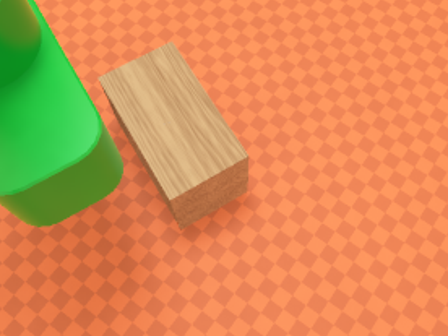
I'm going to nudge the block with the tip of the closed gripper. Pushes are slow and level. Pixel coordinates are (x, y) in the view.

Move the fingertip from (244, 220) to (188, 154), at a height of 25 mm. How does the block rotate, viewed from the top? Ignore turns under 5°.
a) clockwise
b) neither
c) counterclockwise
b
